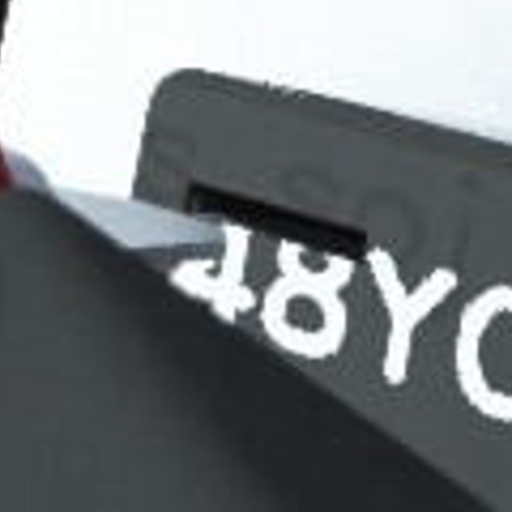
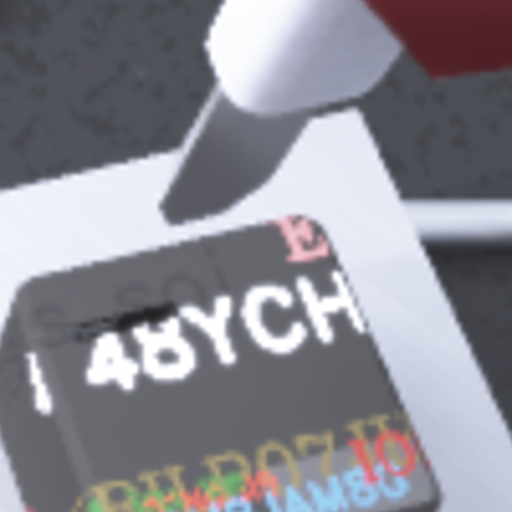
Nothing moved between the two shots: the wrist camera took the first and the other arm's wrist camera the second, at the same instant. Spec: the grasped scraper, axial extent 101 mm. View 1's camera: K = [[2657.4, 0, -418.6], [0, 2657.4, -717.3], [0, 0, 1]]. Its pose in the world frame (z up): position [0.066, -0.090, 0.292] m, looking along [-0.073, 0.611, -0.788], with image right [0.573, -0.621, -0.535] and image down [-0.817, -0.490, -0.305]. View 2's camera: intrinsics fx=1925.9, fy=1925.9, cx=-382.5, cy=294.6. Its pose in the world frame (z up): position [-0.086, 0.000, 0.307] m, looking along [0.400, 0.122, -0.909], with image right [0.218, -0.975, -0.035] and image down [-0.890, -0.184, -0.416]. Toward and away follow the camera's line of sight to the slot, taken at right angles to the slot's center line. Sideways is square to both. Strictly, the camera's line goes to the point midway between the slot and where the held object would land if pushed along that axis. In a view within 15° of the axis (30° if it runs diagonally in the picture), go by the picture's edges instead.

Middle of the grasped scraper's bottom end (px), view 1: (178, 217)
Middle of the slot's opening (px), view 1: (273, 221)
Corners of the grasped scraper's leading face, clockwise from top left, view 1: (136, 200), (223, 227), (221, 235), (134, 209)
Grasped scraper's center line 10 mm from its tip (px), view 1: (121, 220)
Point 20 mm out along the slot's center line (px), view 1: (180, 213)
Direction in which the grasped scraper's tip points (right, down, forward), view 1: [0.55, 0.26, 0.80]
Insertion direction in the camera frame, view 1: [0.53, 0.30, 0.79]
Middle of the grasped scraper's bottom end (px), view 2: (194, 218)
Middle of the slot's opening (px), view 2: (124, 322)
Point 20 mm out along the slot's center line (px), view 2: (159, 253)
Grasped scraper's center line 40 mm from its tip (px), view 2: (300, 45)
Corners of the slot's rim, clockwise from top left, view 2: (67, 326), (174, 301), (181, 317), (74, 343)
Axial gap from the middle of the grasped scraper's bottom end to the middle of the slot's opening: 27 mm
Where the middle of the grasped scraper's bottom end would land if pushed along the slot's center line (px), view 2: (143, 316)
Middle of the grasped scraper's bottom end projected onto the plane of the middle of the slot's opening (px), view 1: (306, 227)

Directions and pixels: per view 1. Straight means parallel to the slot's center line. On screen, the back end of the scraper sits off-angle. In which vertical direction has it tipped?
Down

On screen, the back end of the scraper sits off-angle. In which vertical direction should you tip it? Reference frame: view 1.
Up

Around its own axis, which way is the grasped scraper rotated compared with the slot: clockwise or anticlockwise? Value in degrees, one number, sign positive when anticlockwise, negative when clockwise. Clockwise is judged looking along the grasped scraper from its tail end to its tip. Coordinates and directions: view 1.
0

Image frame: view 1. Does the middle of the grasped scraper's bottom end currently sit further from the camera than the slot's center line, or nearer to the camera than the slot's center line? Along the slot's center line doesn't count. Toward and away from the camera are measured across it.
Nearer

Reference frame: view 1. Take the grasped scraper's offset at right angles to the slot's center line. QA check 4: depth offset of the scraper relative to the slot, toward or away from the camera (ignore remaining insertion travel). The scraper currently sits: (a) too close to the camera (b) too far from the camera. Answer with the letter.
a
